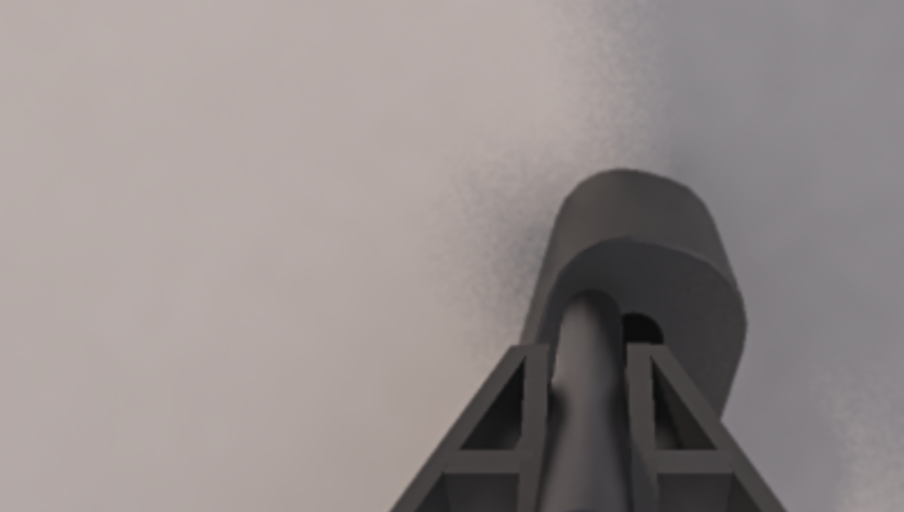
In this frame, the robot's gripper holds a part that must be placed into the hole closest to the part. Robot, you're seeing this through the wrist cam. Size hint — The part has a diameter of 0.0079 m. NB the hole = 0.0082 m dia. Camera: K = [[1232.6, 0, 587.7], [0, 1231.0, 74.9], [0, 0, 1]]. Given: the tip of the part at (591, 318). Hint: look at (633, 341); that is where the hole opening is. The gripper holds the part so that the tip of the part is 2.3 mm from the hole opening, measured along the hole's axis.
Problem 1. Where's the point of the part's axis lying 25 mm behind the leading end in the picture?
(589, 369)
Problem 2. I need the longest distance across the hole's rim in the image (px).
61
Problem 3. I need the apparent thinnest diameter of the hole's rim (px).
57
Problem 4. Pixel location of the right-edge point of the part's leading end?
(621, 317)
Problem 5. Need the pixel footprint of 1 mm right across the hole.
7.4
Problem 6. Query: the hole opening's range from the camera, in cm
17.1 cm
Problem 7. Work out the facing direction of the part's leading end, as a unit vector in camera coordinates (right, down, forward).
[0.01, -0.03, 1.00]
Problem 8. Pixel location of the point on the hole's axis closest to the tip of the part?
(634, 347)
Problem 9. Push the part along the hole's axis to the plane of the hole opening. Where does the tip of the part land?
(591, 312)
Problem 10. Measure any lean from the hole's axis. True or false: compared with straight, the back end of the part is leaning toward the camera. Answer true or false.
true
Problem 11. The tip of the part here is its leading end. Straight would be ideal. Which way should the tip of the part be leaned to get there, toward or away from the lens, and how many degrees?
Toward the lens, 7°
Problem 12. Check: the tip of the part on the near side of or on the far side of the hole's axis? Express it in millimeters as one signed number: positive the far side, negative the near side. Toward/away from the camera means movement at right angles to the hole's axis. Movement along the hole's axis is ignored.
-4
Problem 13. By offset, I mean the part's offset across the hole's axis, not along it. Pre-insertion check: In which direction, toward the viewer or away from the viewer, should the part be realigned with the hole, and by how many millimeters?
Away from the viewer, 4 mm
